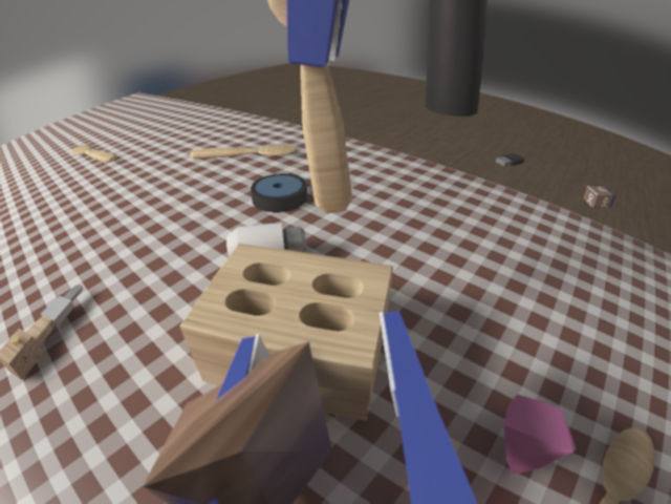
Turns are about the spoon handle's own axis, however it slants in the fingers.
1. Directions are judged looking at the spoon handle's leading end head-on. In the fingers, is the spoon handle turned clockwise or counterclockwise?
Clockwise
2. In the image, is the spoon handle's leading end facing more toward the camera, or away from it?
Away
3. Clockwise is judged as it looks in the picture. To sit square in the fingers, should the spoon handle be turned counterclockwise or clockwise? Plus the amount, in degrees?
Clockwise, 17°
